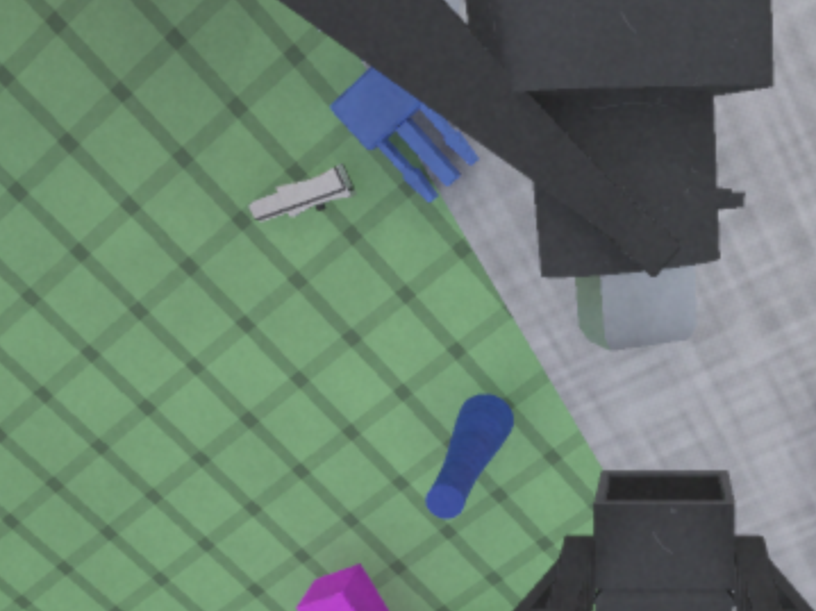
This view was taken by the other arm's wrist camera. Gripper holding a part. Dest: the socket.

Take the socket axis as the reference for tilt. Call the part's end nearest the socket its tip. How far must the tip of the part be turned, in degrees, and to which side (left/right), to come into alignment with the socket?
3 degrees, left
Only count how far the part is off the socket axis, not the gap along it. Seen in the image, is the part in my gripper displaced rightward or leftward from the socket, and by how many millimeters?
Leftward, 4.7 mm
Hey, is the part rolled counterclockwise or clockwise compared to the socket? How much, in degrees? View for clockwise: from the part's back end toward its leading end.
26° counterclockwise
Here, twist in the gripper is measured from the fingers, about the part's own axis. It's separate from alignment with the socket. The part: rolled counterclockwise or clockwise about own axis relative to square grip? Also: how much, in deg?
25° counterclockwise
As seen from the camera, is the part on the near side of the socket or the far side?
far
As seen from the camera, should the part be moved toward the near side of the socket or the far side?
near
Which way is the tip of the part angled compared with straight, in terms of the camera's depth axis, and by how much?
Away from the camera, 2°
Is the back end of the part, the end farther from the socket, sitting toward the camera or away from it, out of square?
Toward the camera
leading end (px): (638, 340)
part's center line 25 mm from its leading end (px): (629, 201)
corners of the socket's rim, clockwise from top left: (610, 473), (718, 473), (723, 500), (605, 500)
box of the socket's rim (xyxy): [605, 473, 723, 500]
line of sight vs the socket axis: 71°
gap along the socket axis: 21.9 mm
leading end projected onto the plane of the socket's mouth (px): (638, 456)
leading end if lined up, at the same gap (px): (665, 357)
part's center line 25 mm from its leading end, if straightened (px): (638, 200)
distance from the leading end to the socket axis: 17.8 mm
